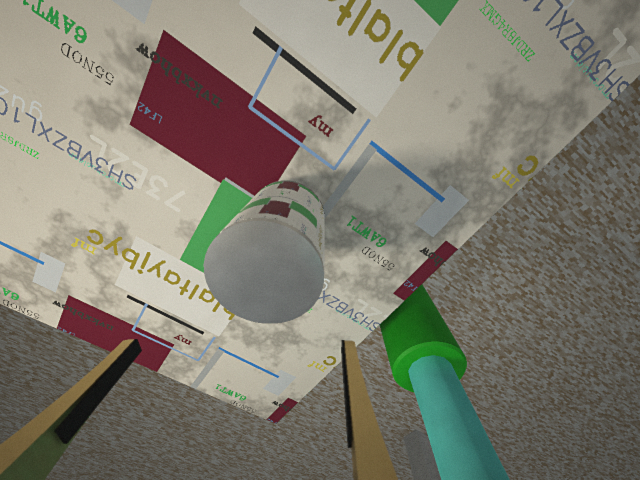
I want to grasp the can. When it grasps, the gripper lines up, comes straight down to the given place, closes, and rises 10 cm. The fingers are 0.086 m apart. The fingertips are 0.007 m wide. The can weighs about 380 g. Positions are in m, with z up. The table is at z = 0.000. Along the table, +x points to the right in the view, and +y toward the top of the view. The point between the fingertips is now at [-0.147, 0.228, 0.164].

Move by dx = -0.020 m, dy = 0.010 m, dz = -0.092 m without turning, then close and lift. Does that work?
No.
